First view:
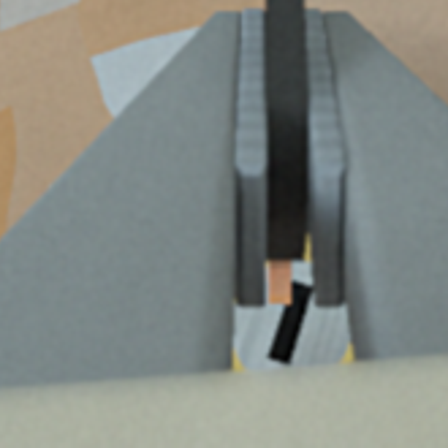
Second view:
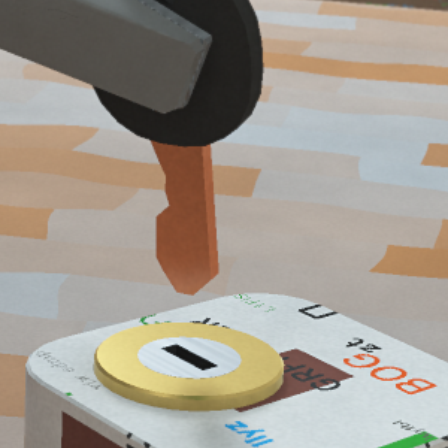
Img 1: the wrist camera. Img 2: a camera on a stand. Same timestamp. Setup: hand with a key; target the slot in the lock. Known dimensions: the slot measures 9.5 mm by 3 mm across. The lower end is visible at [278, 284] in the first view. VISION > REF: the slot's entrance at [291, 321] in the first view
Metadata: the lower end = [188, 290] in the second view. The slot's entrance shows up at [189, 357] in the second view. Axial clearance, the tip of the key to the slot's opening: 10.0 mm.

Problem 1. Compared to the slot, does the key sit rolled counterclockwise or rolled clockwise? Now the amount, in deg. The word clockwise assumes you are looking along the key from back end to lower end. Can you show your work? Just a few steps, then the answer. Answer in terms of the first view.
Across its lower end, its midline runs from [268, 284] to [288, 284]
Matched to the slot, that would run from [268, 280] to [287, 288]
So it's rolled about 21° counterclockwise
Answer: Counterclockwise, 21 deg
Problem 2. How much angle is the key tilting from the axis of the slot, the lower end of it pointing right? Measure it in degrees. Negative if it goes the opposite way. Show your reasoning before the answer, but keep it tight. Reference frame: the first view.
Lower end at [278, 284]
30 mm back along its center line: [282, 130]
If it were straight, that would be at [237, 116]
The difference has a component of 39.6 px right
At about 10.45 px/mm, that's 39.6 / 10.45 = 3.8 mm
Its back end leans asin(3.8 / 30) = 7° that way, so its lower end points left
Answer: -7
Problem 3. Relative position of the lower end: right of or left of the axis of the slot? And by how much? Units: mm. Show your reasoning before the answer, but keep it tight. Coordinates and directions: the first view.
Lower end at [278, 284], slot at [291, 321]
Gap along the axis ≈ 10.0 mm
Pushed straight in, it lands at [289, 329]
Its miss has a component of 3.9 px left
Scale that way ≈ 8.32 px/mm
Offset = 3.9 / 8.32 = 0.5 mm
Answer: Left, 0.5 mm
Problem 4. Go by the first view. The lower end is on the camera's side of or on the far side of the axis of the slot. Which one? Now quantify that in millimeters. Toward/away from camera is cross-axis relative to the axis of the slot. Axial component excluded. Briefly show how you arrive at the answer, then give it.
The first view: lower end at [278, 284], slot at [291, 321]
The second view: lower end at [188, 290], slot at [189, 357]
Let g be the gap along the axis, d the offset away from the first view's camera, and s the offset to the right in the first view
s ≈ -0.5 mm
In the first view it looks 3.8 mm out along the axis: 0.46 g + 0.89 d = 3.8
In the second view it looks 9.4 mm out along the axis: 0.92 g - 0.1 d - 0.38 s = 9.4
Solving: g = 9.9 mm, d = -0.9 mm
Answer: Camera's side, 0.9 mm
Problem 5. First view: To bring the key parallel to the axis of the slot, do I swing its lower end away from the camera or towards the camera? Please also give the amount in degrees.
Towards, 5 deg
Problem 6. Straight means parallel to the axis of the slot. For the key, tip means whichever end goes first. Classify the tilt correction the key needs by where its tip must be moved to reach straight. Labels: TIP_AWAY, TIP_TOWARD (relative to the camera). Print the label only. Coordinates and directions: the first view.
TIP_TOWARD
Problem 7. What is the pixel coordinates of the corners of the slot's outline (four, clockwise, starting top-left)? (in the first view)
[292, 279], [314, 286], [290, 366], [266, 358]
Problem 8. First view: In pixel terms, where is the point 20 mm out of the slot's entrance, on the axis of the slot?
[268, 226]
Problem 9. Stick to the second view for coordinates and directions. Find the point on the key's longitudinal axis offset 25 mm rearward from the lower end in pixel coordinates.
[176, 124]
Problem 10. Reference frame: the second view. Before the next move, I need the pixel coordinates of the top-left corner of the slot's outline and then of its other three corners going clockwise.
[160, 348], [176, 344], [219, 366], [202, 371]
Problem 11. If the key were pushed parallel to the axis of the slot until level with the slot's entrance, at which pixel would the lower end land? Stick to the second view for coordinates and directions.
[185, 355]
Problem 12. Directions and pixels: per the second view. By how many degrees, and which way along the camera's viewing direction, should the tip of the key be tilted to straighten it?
6° toward the camera
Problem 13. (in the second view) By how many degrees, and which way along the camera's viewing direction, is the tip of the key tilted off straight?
6° away from the camera
